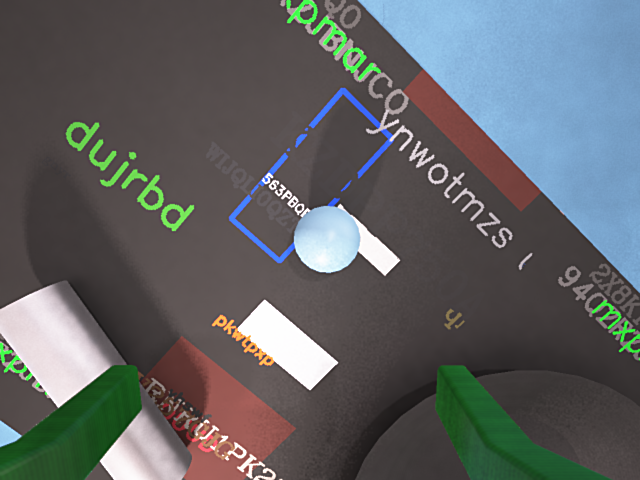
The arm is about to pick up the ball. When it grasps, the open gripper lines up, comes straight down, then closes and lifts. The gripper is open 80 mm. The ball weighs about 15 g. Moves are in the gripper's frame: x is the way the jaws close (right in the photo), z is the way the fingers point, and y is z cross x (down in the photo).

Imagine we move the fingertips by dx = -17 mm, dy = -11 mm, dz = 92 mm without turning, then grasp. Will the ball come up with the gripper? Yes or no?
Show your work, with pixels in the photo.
Open fingertips: (203, 263) and (348, 263)
Their height above the table: 20 mm
Way in: a finger hits the ball at (350, 256).
Answer: No
